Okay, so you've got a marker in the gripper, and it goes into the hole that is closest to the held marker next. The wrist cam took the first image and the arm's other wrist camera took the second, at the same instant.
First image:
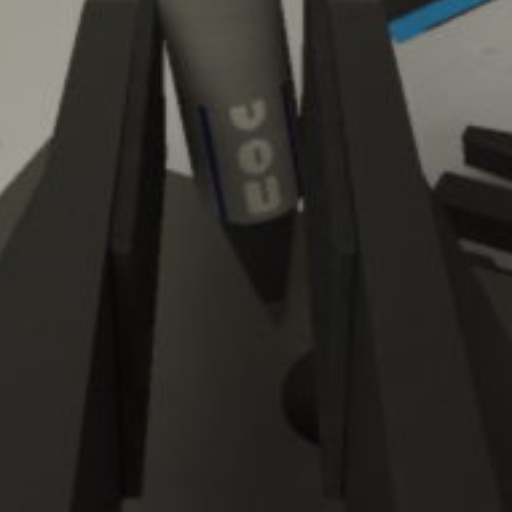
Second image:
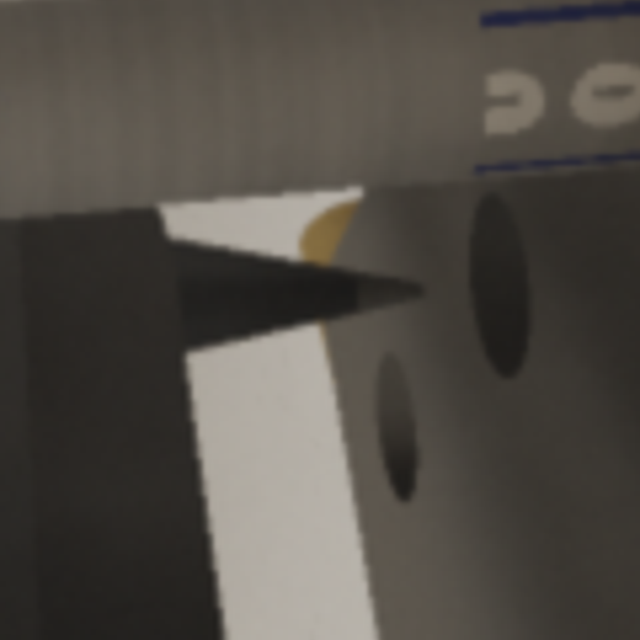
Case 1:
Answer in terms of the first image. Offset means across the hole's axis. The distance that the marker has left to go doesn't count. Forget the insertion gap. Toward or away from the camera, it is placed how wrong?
Too far away from the camera
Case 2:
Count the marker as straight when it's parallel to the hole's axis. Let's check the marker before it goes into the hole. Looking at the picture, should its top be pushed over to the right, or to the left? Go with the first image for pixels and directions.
Left
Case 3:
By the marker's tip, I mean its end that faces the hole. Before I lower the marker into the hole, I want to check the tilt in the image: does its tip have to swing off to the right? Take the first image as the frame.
Yes
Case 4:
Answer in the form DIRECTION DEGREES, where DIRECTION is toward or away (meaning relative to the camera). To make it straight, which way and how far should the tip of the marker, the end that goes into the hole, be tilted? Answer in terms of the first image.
away 3
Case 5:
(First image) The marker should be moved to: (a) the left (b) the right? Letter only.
b
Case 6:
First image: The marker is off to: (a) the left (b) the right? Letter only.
a
